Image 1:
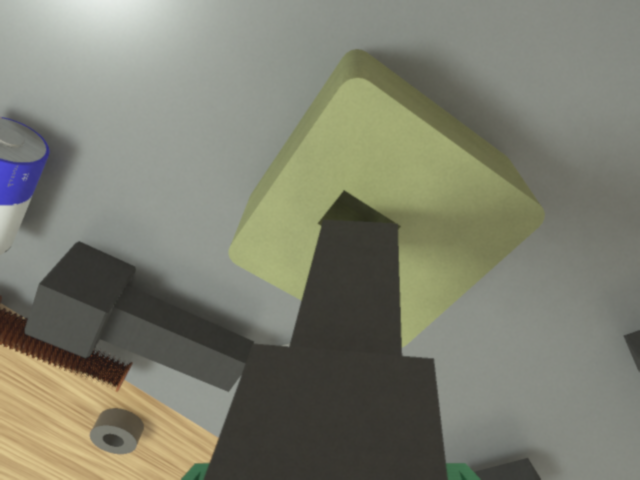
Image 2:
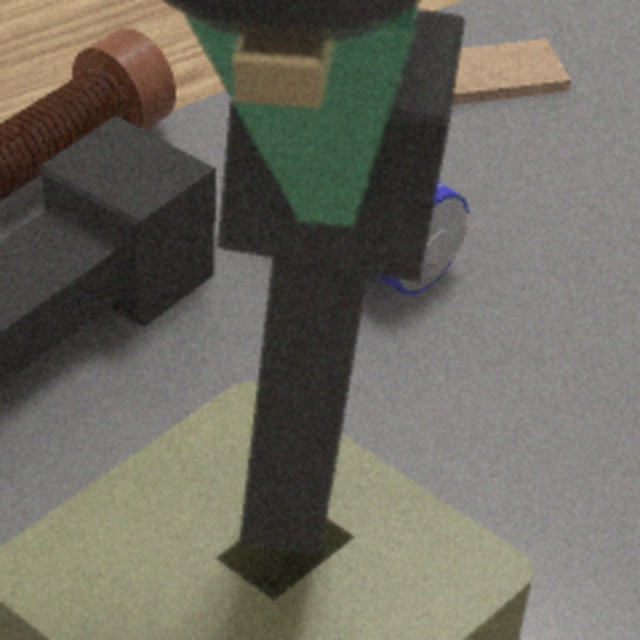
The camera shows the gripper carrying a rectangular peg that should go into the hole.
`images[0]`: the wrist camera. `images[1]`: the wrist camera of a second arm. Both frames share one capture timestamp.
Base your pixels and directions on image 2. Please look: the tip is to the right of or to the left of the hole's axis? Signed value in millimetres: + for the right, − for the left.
0.0
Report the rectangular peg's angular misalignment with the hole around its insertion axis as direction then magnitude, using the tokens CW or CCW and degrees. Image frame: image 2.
CCW 35
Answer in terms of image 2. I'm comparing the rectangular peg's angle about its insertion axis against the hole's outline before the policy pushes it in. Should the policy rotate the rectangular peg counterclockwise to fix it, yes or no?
No.
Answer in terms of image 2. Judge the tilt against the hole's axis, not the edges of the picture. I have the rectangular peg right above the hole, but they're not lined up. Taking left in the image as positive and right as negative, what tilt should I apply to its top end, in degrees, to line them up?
4°
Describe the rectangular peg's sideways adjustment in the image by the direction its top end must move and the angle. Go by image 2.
Left, 4°
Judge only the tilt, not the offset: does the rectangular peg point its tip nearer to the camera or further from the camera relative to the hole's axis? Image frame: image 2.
nearer
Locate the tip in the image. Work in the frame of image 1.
(359, 243)
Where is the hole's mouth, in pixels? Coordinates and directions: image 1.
(359, 225)
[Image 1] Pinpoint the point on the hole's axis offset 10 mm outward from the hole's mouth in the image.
(359, 242)
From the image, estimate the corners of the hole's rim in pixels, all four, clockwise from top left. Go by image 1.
(344, 189), (401, 226), (372, 257), (317, 223)
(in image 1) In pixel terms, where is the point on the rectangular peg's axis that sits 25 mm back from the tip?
(353, 292)
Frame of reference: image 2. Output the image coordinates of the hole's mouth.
(285, 547)
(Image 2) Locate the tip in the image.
(287, 507)
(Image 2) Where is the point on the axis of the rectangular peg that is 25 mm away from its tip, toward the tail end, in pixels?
(303, 398)
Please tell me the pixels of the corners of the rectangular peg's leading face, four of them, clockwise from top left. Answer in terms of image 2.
(257, 461), (334, 474), (319, 556), (238, 542)
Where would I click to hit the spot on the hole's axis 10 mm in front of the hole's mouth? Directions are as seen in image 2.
(287, 509)
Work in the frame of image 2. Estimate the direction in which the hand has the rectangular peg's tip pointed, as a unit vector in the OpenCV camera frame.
[-0.09, 0.66, 0.75]
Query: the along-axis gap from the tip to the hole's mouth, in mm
10.4 mm
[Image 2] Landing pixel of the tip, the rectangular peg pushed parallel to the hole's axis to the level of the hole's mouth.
(285, 547)
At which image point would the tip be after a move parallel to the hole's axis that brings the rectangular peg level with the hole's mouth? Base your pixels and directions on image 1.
(359, 225)
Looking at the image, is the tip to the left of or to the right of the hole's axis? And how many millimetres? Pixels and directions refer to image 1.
0.0 mm
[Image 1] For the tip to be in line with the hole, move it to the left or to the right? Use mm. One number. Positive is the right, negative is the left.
0.0
